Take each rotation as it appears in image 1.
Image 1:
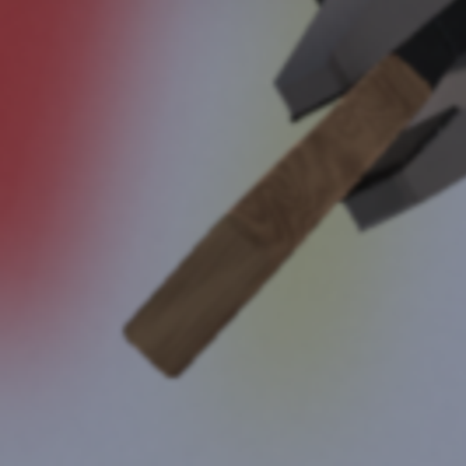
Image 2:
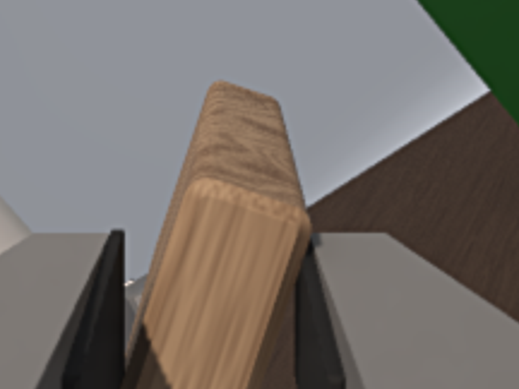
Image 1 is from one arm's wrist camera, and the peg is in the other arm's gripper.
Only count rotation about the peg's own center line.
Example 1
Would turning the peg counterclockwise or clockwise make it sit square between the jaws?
clockwise
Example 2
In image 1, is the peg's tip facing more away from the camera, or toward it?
toward
